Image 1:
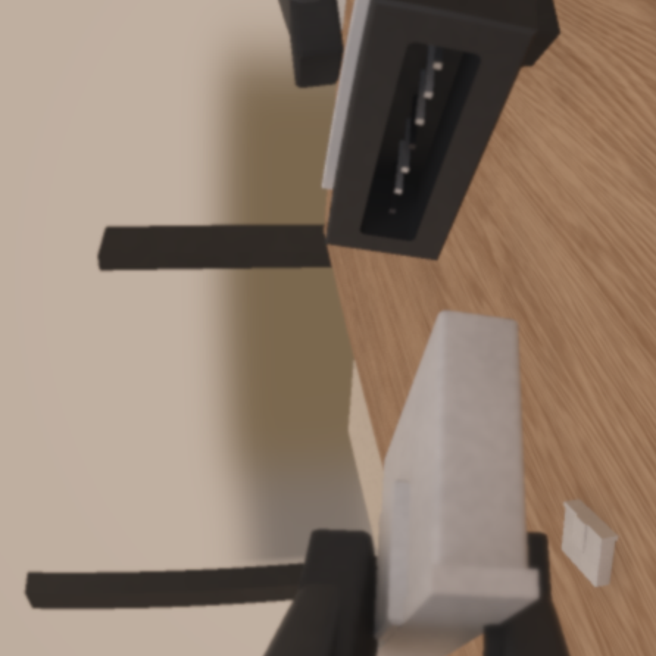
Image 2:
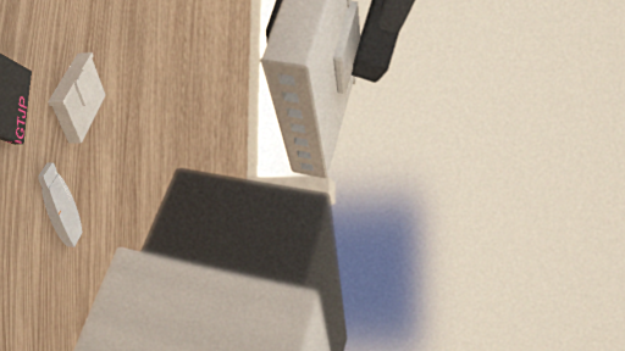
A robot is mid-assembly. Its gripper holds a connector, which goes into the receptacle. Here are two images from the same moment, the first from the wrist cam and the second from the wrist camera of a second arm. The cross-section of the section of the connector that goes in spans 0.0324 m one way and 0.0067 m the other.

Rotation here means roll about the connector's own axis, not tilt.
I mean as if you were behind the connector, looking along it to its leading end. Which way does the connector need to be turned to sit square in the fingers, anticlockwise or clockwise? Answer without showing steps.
Anticlockwise
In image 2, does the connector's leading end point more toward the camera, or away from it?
Toward
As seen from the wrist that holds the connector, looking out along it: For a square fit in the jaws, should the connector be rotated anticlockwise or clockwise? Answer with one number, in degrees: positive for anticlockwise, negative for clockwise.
16
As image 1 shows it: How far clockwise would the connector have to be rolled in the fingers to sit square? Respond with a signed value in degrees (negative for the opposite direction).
-16
